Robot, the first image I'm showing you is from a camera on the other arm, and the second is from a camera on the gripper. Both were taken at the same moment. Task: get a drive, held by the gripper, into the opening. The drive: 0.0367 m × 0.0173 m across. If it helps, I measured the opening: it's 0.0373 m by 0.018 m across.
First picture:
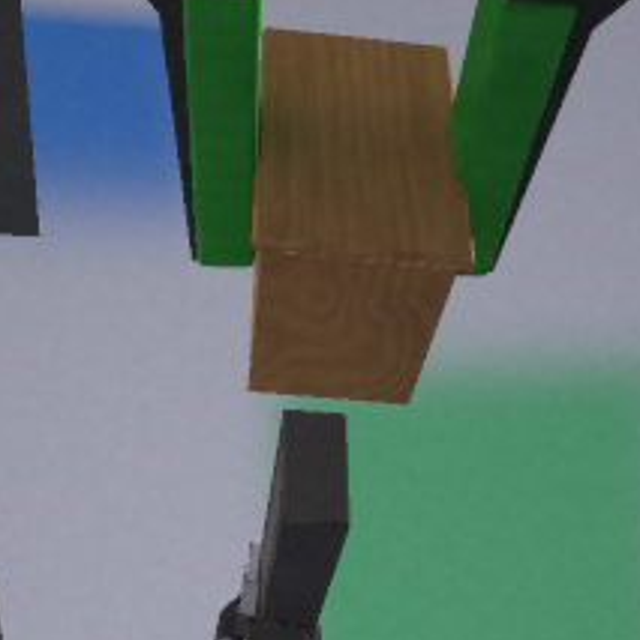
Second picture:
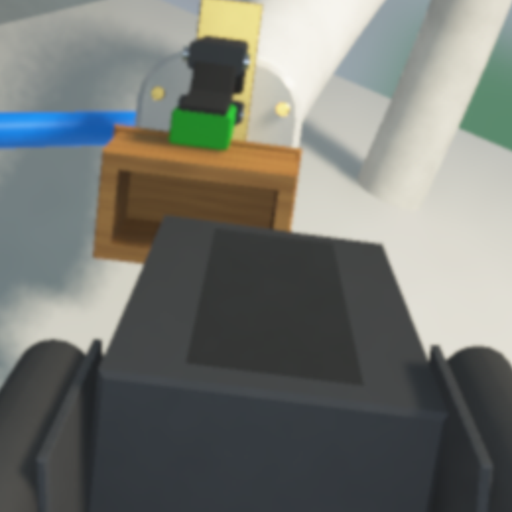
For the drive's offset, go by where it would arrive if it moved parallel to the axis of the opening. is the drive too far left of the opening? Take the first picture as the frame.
no
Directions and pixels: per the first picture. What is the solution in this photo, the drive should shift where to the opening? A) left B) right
A
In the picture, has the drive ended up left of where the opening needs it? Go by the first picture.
No
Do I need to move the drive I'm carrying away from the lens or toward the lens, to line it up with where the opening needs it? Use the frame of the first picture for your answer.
I need to move it toward the lens.
